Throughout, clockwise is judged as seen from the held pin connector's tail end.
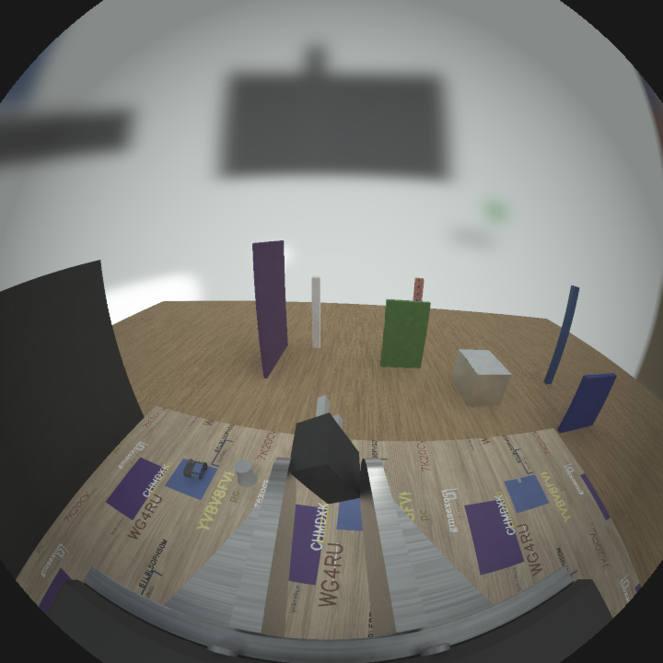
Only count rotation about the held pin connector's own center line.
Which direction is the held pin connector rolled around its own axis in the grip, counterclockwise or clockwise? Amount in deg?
counterclockwise, 28 degrees
